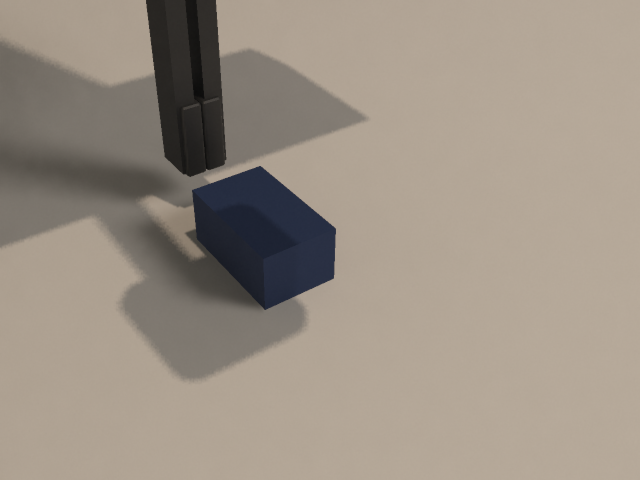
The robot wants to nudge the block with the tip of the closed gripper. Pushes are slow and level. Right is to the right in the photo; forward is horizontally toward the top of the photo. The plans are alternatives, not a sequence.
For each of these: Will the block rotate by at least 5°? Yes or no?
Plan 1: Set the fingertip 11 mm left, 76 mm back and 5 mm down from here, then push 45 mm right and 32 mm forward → Yes
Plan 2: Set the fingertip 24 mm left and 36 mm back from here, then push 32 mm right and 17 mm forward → Yes
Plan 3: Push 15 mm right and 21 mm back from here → No
